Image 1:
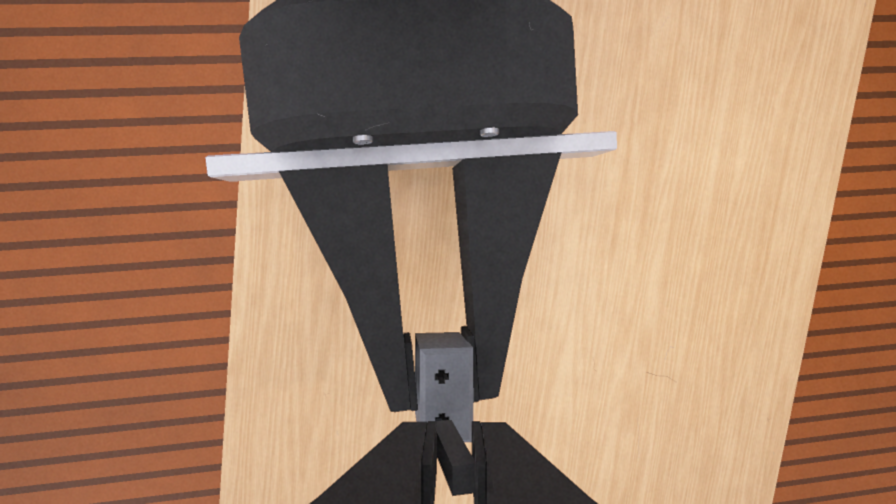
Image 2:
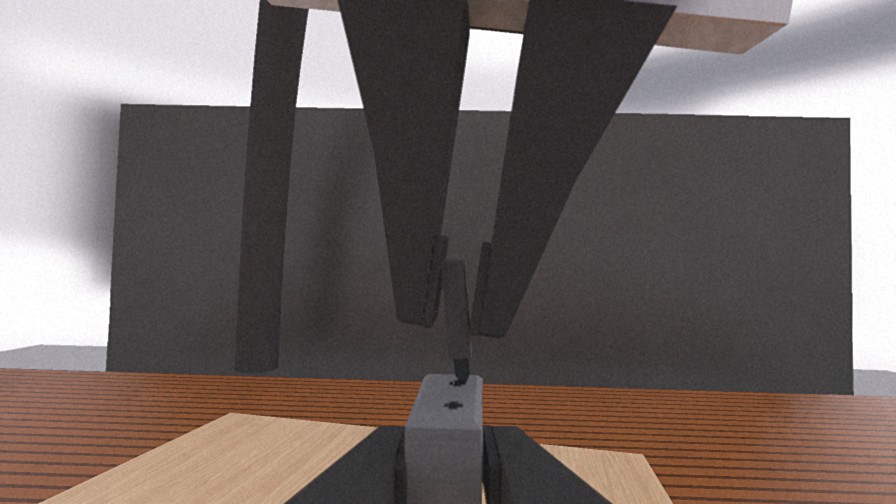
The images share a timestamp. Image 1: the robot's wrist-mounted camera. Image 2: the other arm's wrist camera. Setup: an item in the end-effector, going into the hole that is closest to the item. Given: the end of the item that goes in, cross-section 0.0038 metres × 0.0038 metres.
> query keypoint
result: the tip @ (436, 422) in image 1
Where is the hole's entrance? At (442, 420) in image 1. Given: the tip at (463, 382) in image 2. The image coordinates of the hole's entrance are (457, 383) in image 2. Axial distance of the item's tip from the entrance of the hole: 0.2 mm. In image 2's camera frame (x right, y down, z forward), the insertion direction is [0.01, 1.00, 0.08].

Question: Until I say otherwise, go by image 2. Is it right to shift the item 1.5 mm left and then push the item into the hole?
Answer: No. Tilt the item's tail end 5° right, pivoting on its tip. Then make that move, and guide it straight in.
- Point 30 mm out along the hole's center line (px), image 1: (458, 472)
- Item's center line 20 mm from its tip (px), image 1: (452, 454)
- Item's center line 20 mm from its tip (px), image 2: (456, 304)
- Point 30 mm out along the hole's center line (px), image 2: (456, 266)
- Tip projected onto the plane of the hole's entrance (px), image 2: (463, 383)
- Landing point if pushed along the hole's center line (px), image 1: (436, 422)
